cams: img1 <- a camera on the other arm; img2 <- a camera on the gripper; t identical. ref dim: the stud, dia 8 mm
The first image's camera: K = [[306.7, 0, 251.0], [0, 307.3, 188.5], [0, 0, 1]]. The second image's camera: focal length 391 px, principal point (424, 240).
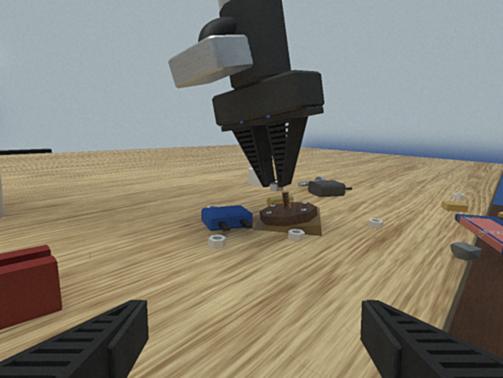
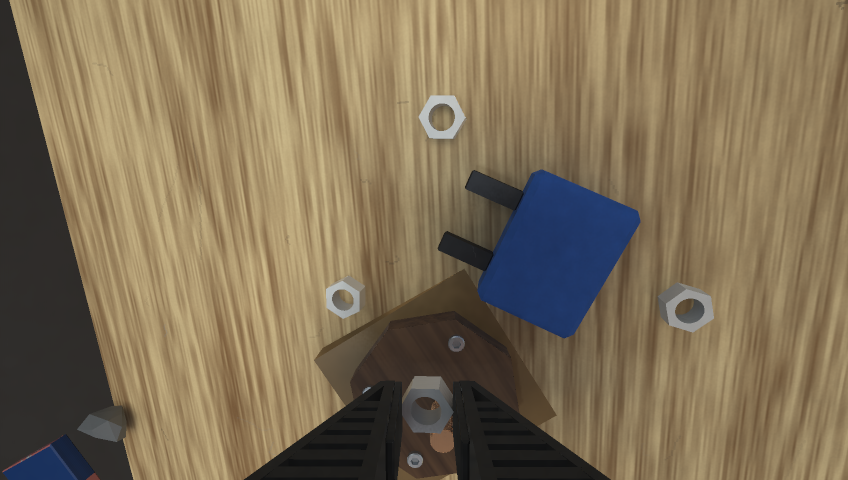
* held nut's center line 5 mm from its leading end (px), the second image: (426, 407)
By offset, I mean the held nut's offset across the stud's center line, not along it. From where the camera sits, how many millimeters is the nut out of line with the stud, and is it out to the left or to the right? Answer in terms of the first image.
8.0 mm, to the left
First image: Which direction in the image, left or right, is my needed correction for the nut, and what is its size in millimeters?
Right, 8.0 mm
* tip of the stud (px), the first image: (285, 191)
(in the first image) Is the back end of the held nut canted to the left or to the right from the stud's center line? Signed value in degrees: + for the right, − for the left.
+6
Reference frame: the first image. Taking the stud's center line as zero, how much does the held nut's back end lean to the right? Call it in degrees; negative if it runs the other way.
+6
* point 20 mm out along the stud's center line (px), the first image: (282, 172)
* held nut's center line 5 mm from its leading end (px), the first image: (277, 185)
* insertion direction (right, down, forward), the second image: [0.03, -0.13, 0.99]
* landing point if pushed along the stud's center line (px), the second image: (429, 386)
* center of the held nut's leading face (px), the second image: (428, 396)
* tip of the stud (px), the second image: (442, 441)
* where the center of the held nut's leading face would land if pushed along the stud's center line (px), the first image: (277, 195)
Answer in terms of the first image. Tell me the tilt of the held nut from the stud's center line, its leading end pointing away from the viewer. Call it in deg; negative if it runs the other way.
+1
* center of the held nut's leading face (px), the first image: (277, 190)
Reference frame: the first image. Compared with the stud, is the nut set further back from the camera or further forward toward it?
Further forward
